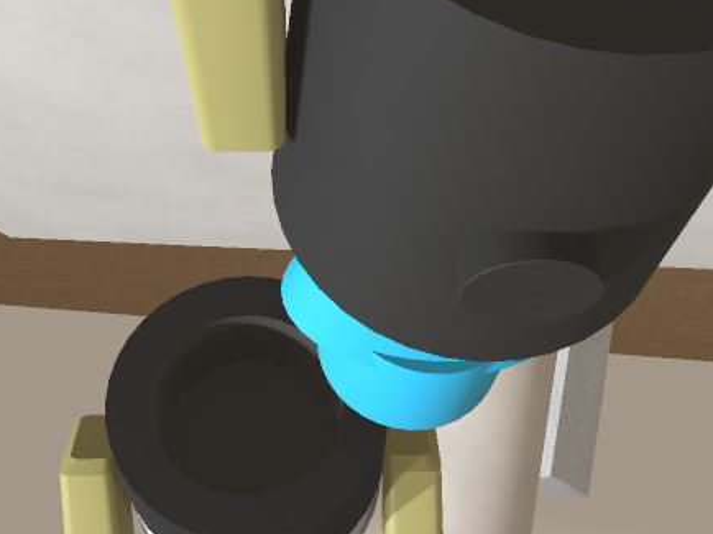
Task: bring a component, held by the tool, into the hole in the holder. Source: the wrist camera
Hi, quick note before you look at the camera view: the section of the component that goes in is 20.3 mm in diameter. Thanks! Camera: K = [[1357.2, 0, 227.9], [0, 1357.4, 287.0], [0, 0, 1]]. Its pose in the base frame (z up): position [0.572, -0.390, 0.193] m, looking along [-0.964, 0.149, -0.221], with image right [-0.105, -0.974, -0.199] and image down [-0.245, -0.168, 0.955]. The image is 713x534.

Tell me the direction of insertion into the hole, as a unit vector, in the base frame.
[-0.98, 0.00, 0.22]
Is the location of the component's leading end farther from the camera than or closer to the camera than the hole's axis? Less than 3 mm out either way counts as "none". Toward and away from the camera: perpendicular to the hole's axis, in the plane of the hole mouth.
Farther
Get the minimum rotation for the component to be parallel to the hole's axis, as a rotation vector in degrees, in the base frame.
[1, -1, 5]
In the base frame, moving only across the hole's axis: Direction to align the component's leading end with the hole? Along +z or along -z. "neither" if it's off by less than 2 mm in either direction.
+z
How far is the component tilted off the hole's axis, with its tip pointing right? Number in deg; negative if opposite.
-5.4
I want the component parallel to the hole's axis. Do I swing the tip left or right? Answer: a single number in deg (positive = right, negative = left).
5.4
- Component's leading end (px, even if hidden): (406, 348)
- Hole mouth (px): (246, 402)
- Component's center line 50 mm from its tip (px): (503, 88)
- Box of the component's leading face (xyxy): [321, 271, 492, 428]
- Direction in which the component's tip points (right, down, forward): [-0.03, 0.45, 0.89]
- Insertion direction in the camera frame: [0.06, 0.45, 0.89]
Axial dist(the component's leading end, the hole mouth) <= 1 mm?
No
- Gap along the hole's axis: 0.51 cm
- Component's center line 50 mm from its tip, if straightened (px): (443, 88)
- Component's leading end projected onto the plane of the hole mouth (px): (404, 366)
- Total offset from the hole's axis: 1.87 cm
